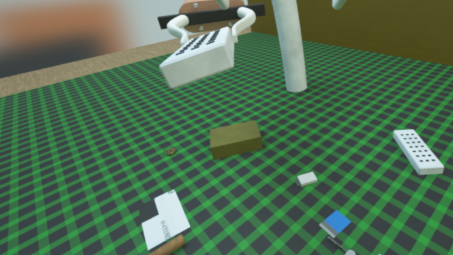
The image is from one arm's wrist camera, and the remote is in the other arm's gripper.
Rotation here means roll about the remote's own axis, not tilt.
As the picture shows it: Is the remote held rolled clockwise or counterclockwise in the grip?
Counterclockwise
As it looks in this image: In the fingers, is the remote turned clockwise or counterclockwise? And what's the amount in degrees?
11 degrees counterclockwise
